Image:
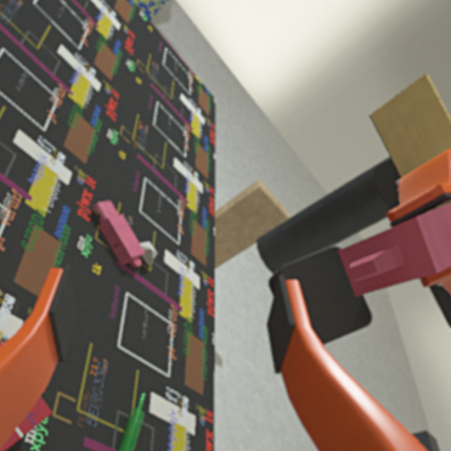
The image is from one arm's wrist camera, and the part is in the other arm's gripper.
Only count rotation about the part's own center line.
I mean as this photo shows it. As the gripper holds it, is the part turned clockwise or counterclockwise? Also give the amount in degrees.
Clockwise, 7°
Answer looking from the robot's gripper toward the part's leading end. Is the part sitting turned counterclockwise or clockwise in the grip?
Counterclockwise
